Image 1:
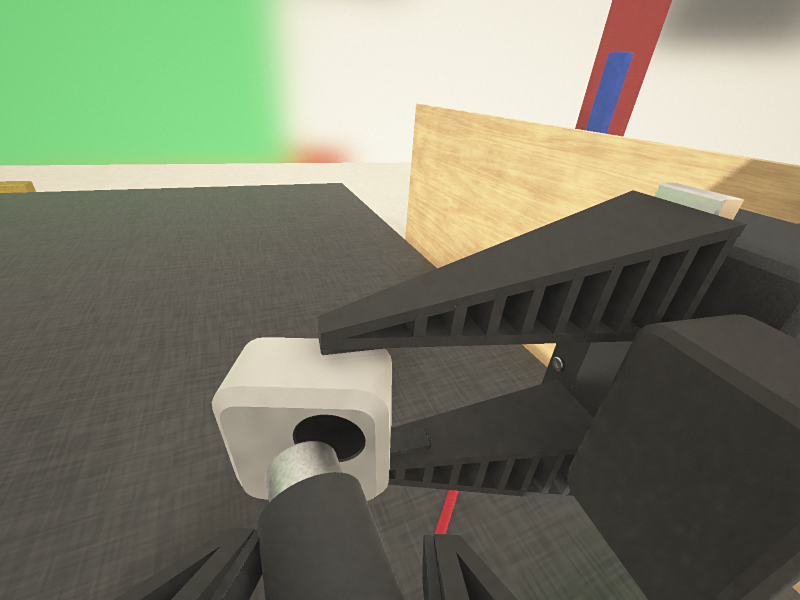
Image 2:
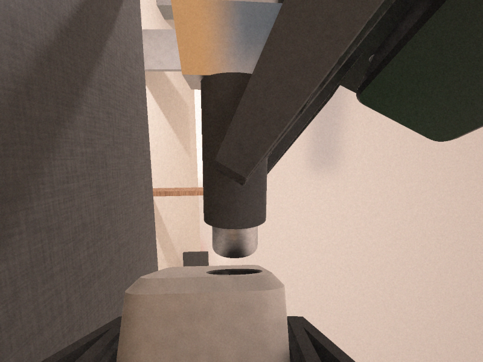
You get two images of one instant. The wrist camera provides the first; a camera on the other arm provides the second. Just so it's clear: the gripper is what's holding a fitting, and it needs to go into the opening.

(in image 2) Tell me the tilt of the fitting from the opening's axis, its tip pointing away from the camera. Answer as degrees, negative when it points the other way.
26
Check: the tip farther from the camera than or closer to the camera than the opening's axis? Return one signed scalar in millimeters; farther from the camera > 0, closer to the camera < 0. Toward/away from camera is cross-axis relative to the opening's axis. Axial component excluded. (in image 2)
4
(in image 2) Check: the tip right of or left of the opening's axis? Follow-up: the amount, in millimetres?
0 mm
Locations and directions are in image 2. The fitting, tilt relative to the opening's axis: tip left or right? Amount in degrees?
1 degree left
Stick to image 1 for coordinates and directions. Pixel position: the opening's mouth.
(329, 439)
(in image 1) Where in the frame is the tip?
(301, 465)
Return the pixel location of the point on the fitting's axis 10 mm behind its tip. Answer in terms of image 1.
(316, 523)
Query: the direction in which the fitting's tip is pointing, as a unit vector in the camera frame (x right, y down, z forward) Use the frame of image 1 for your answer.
[-0.42, -0.48, 0.77]
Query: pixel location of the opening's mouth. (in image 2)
(234, 271)
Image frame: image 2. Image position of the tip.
(235, 247)
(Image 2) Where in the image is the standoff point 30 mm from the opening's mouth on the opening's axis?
(233, 151)
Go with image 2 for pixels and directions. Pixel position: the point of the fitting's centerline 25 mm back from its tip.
(235, 147)
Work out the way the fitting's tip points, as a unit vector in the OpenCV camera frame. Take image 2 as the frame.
[0.00, 0.99, 0.15]
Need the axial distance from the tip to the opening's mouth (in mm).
5
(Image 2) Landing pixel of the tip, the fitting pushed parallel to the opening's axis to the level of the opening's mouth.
(235, 269)
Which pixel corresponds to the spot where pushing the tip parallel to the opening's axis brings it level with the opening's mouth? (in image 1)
(309, 438)
